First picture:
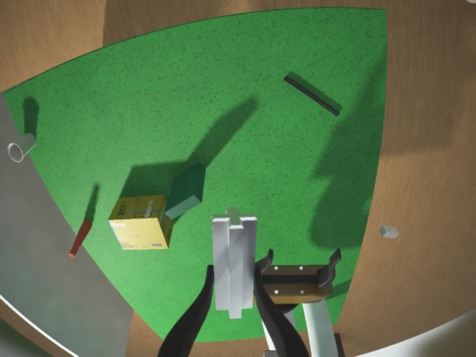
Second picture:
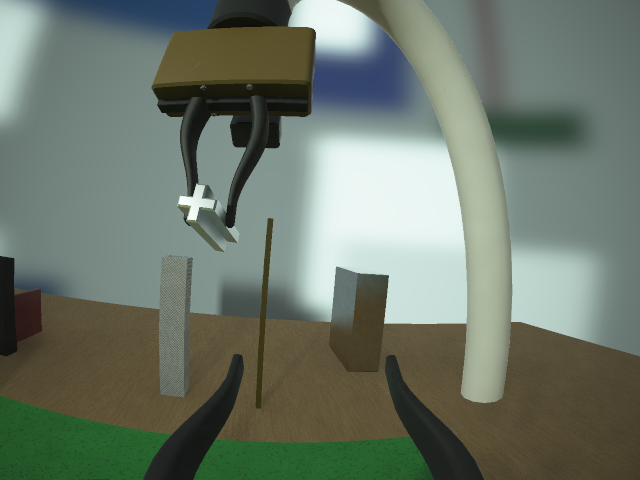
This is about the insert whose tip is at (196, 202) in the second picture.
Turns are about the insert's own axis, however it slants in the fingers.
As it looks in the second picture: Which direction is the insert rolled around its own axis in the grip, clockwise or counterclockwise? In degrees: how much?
clockwise, 5.7°
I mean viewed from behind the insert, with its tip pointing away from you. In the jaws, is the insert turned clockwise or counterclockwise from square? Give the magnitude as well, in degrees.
counterclockwise, 5.7°
